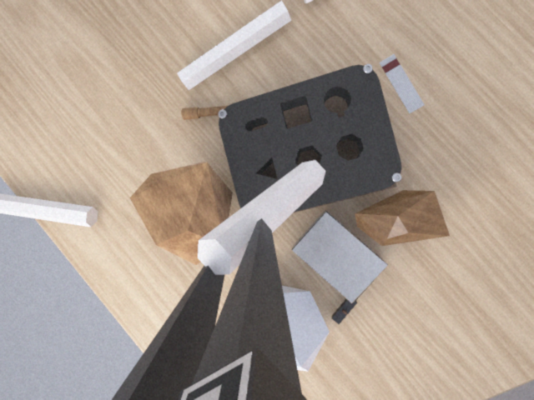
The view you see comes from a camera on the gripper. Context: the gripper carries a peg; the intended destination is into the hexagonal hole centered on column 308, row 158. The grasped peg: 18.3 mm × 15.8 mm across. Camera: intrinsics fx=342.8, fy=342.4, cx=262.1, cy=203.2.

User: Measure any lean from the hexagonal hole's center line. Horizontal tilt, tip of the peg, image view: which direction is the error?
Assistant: Right
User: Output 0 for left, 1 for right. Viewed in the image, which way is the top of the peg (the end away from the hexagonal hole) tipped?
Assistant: 0
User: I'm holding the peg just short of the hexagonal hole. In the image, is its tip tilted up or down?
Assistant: Up
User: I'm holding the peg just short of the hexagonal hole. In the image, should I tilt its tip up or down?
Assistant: Down
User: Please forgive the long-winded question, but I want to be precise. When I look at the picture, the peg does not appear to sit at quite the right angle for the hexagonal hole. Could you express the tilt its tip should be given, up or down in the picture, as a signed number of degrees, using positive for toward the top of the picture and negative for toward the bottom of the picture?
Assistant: -22°
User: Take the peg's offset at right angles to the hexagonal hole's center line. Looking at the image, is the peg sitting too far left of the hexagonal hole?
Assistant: No
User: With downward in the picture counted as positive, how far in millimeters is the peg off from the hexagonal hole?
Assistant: +11.7 mm
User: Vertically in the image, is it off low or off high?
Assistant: Low
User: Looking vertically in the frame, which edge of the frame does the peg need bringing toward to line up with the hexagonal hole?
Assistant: The top edge
